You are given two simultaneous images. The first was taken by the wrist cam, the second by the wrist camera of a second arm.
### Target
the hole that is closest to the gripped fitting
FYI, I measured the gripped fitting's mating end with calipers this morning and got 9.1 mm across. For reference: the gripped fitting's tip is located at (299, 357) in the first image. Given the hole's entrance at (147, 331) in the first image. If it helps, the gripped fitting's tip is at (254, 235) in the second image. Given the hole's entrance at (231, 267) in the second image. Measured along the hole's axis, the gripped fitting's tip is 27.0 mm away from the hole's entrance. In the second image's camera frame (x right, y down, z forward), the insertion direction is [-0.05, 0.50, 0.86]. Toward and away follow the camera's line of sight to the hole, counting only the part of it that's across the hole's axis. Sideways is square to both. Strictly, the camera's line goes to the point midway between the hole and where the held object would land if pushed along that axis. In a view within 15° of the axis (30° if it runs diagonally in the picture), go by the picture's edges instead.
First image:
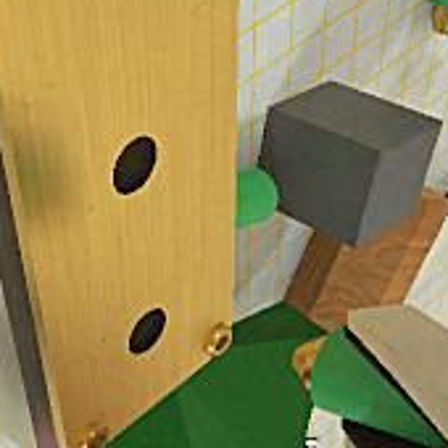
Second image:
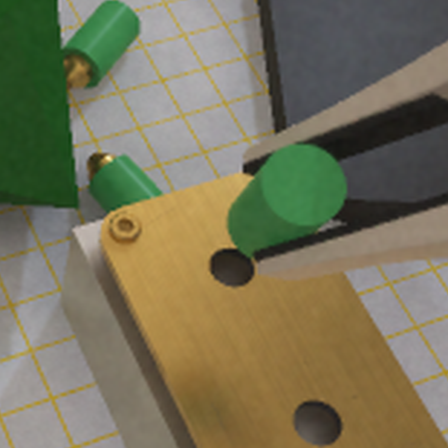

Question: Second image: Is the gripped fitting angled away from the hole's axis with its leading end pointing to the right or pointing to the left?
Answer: Left
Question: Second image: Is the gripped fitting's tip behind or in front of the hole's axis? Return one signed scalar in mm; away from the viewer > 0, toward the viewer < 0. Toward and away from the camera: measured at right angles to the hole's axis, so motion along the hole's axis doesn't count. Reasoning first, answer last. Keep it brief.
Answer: The second image: leading end at (254, 235), hole at (231, 267)
The first image: leading end at (299, 357), hole at (147, 331)
Let g be the gap along the axis, d the offset away from the second image's camera, and s the offset to the right in the second image
s ≈ 1.5 mm
In the second image it looks 6.7 mm out along the axis: 0.56 g + 0.83 d = 6.7
In the first image it looks 21.5 mm out along the axis: 0.86 g + 0.09 d - 0.5 s = 21.5
Solving: g = 26.9 mm, d = -10.1 mm
Answer: -10.1
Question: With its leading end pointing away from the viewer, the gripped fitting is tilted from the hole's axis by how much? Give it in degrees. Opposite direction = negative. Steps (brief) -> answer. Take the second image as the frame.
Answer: Leading end at (254, 235)
20 mm back along its center line: (289, 199)
If it were straight, that would be at (284, 169)
The difference has a component of 23.4 px toward the viewer
At about 4.91 px/mm, that's 23.4 / 4.91 = 4.8 mm
Its back end leans asin(4.8 / 20) = 14° that way, so its leading end points away from the viewer
Answer: 14
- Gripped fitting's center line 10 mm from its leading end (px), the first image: (358, 374)
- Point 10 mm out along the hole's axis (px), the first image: (190, 359)
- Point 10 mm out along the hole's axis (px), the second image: (243, 240)
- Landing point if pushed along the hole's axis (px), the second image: (222, 308)
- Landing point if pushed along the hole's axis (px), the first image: (170, 280)
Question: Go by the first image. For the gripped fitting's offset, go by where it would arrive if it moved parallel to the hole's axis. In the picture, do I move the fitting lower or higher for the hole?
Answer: Move it lower in the picture.
